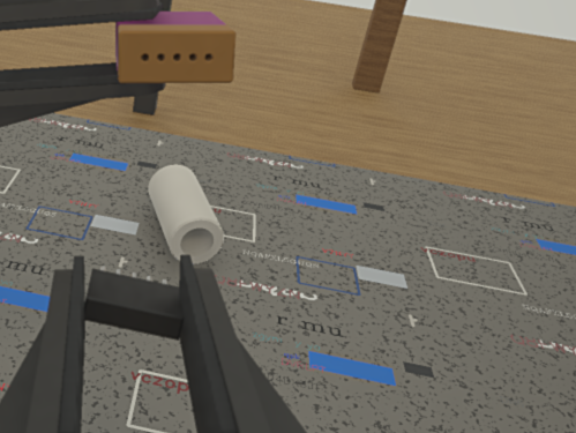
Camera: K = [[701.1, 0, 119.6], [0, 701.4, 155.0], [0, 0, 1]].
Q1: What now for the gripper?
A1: Swing the gripped pin connector's back end 10.3° away from the viewer, pivoting on its tip. Twist it 11.9° anticlockwise, as seen from its back end. Move the gripped pin connector 14.7 mm to the right and 31.4 mm toward the viewer. Then guide it straight in.
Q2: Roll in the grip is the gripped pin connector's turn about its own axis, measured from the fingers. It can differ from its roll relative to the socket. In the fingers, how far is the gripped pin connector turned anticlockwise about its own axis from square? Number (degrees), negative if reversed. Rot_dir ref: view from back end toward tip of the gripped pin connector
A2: -12.1
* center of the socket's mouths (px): [177, 57]
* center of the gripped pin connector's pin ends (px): [133, 275]
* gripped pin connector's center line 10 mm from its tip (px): [133, 297]
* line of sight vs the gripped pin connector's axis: 18.7°
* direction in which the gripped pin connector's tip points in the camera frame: [0.03, -0.16, 0.99]
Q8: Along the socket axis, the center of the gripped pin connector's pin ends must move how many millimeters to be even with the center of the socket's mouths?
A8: Can't tell exactly when looking along the axis: roughly 4 to 17 mm. A side view would settle it.
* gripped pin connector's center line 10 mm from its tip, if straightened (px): [137, 307]
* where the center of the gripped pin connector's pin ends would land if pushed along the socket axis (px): [131, 249]
